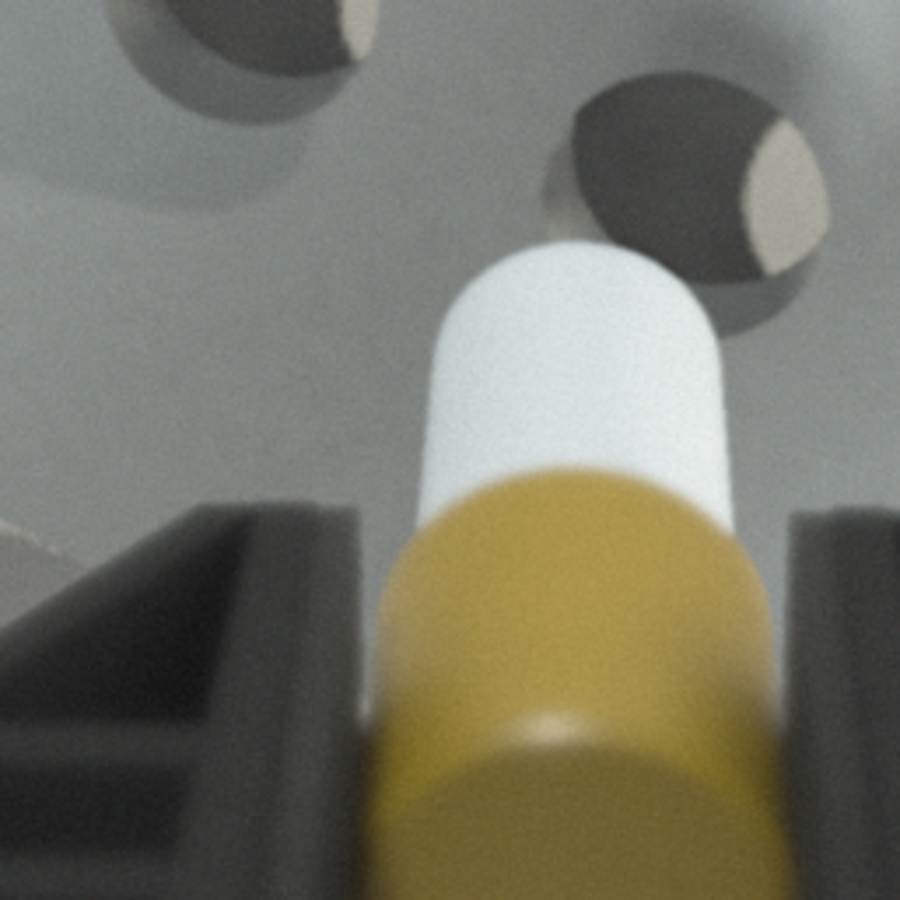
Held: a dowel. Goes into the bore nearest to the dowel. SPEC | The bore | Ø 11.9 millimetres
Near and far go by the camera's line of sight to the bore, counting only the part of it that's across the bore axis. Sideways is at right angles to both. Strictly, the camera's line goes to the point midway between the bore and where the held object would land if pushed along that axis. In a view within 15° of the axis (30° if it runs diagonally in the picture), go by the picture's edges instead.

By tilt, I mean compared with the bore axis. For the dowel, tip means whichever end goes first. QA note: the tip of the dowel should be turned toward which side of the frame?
Right
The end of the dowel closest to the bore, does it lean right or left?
It leans left.
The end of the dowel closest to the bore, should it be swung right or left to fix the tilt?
It should be swung right.
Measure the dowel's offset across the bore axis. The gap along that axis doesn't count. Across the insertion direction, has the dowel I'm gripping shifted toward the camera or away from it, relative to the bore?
It has shifted away from the camera.
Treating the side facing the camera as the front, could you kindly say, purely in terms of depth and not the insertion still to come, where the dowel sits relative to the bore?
Behind it
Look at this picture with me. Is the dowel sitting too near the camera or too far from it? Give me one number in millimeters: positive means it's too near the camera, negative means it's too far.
-0.6 mm
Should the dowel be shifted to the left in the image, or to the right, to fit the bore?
It should be shifted to the right.
